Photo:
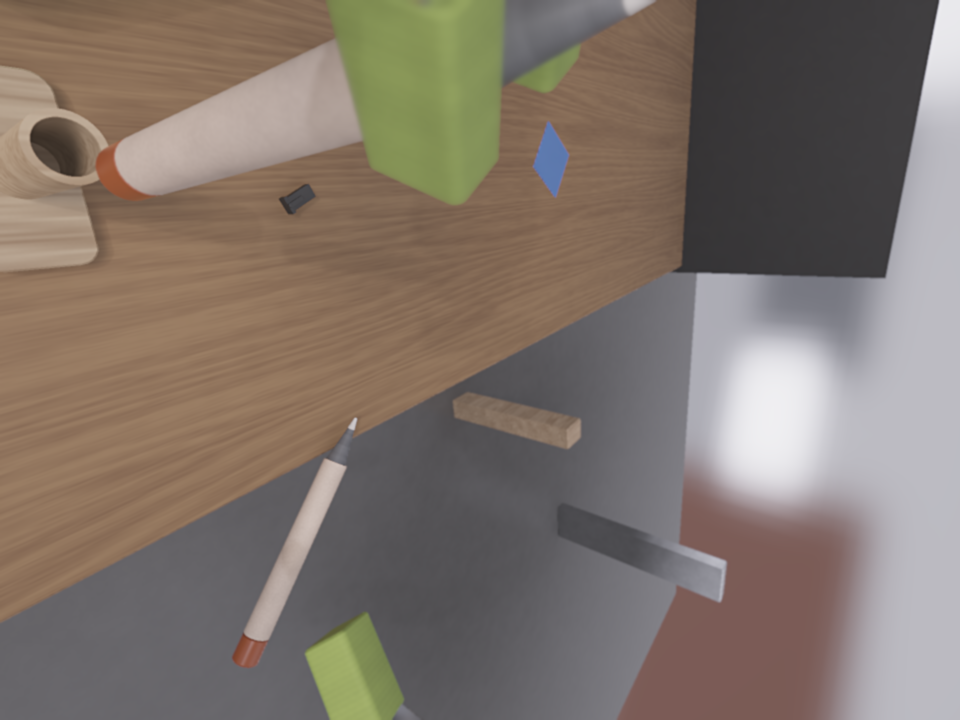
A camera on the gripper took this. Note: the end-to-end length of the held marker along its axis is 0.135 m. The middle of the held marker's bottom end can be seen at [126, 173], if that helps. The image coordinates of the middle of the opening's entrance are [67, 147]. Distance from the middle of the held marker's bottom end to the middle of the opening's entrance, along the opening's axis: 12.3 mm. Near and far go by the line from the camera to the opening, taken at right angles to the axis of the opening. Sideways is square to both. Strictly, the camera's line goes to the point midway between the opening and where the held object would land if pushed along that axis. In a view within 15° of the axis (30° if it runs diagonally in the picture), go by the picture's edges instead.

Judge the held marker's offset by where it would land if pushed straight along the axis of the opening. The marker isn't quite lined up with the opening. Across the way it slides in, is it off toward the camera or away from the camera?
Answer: away

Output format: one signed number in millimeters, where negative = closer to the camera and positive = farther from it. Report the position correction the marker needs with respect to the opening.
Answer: -4.2

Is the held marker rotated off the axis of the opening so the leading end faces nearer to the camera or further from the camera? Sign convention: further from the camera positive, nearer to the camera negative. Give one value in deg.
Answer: -4

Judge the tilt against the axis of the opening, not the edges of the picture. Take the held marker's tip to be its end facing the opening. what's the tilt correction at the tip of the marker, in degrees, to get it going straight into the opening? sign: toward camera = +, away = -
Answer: -4°

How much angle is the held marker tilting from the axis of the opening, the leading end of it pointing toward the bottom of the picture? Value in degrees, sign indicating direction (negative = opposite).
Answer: 1

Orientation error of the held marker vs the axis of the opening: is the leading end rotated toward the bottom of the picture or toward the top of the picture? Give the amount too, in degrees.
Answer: 1° down

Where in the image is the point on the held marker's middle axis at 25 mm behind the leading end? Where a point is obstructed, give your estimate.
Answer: [170, 157]

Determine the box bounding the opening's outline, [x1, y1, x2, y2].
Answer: [29, 116, 101, 176]

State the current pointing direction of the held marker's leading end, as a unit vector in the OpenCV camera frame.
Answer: [-0.82, -0.08, 0.57]

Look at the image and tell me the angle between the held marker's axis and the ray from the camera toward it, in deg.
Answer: 22

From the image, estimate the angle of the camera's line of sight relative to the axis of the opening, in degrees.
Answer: 15

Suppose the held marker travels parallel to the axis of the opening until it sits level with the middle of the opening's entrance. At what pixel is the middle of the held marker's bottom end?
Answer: [111, 178]

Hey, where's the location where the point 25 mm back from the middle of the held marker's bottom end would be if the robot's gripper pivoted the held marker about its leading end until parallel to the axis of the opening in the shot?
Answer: [164, 163]

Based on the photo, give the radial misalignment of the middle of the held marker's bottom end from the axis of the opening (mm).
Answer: 10.5
